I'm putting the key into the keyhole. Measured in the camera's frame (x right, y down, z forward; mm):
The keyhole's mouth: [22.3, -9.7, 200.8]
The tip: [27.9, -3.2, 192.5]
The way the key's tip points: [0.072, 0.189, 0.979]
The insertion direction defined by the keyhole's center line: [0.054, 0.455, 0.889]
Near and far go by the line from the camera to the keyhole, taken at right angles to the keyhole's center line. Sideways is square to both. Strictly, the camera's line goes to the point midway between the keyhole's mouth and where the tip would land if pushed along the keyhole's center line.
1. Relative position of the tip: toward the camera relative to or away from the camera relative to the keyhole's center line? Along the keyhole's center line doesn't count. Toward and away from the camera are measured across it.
Toward

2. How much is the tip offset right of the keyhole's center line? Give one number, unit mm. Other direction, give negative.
7

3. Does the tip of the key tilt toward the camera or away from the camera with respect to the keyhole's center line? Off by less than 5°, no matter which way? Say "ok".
Away
